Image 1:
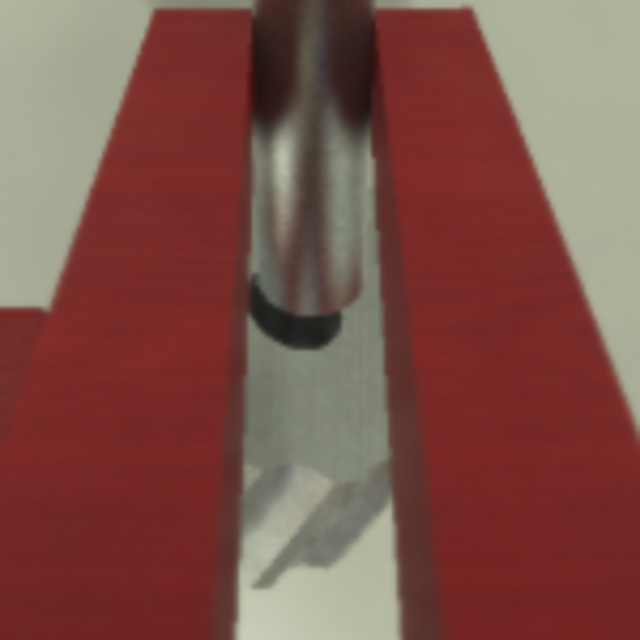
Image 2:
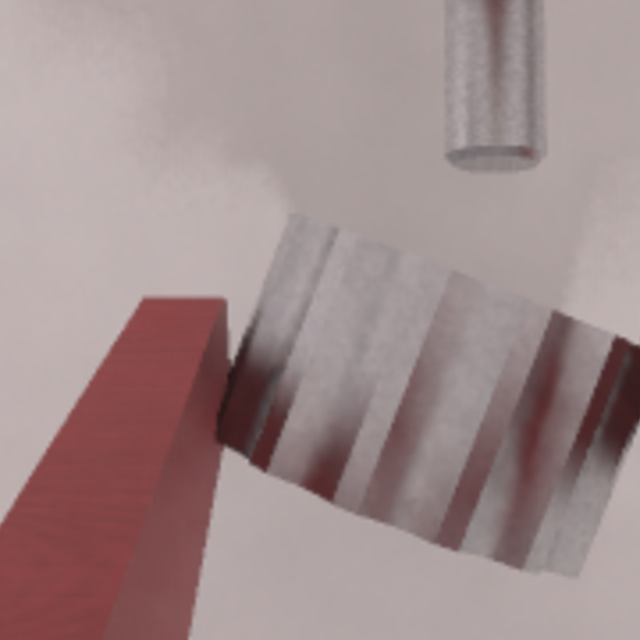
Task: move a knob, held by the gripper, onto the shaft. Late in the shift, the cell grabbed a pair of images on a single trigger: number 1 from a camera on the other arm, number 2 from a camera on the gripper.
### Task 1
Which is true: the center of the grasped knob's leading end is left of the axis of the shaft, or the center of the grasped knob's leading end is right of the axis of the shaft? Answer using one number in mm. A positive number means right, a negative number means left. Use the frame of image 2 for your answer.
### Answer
-2
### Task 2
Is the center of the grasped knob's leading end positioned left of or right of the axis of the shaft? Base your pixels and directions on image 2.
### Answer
left
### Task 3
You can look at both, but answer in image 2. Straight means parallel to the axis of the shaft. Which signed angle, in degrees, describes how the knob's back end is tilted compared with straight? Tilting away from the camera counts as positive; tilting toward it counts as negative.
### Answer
+5°
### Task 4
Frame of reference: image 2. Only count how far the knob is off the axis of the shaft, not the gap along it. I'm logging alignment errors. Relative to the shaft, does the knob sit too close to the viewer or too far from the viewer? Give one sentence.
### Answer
It sits too far from the viewer.
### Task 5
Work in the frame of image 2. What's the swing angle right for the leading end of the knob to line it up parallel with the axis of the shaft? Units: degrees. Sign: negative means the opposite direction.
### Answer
-22
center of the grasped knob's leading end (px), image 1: [294, 306]
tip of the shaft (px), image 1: [311, 283]
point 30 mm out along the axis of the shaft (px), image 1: [310, 511]
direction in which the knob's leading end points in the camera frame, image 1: [0.37, -0.69, -0.62]
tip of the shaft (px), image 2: [496, 164]
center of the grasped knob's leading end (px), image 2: [477, 285]
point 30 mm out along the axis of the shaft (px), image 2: [499, 537]
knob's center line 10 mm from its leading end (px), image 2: [434, 396]
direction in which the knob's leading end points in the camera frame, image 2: [0.36, -0.93, 0.04]
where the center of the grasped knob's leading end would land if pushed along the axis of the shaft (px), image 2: [476, 178]
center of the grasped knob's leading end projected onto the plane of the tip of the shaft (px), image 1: [294, 229]
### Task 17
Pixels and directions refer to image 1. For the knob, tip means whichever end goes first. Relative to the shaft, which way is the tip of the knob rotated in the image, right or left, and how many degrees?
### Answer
Right, 22 degrees
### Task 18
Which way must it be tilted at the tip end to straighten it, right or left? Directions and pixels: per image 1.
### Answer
left
